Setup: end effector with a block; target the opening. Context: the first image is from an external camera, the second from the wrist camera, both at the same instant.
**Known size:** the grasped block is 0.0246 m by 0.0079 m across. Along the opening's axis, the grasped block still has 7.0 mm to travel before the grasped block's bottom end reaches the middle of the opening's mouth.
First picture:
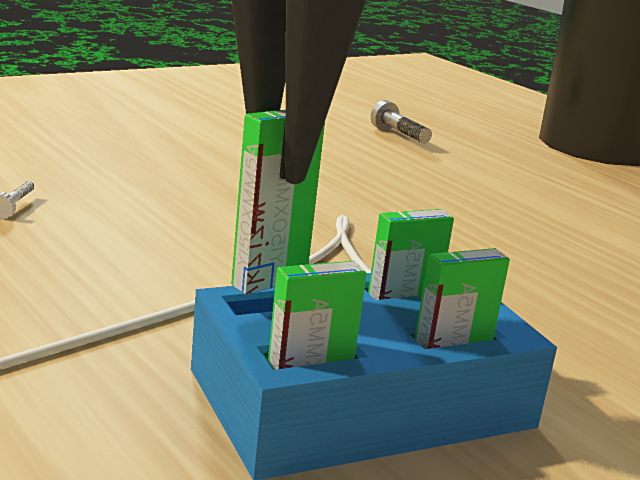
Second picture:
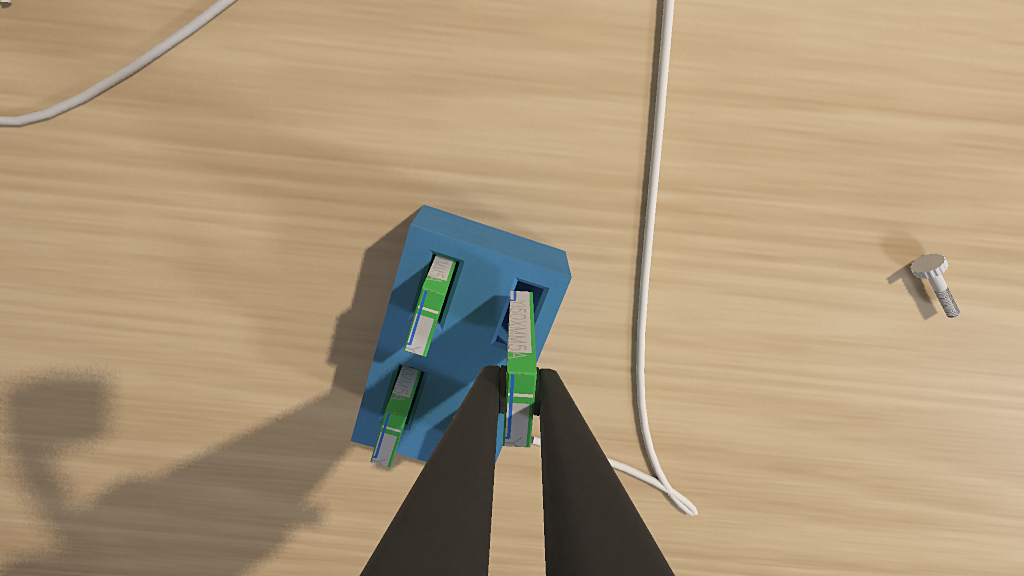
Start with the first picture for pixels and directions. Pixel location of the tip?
(269, 282)
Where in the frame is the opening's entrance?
(272, 300)
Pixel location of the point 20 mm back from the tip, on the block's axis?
(275, 225)
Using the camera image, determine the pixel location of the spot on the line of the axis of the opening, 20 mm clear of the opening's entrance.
(277, 244)
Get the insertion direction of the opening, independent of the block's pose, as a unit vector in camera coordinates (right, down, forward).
[-0.11, 0.91, 0.39]
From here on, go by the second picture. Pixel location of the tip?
(519, 321)
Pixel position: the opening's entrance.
(519, 317)
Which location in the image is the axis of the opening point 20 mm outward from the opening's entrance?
(518, 342)
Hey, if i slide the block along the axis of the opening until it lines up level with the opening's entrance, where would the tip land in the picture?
(519, 313)
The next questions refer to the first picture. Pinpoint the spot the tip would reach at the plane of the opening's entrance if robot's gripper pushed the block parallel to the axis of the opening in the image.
(267, 302)
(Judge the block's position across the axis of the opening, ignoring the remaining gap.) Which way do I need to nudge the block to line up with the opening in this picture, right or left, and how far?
Right, 1 mm
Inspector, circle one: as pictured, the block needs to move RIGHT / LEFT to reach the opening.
Right
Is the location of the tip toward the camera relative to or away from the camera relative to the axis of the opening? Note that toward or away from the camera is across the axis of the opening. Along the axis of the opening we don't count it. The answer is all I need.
Toward
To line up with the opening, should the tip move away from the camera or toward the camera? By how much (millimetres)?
1 mm away
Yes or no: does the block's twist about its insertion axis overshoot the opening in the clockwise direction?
No
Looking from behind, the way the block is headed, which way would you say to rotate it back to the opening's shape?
Clockwise.
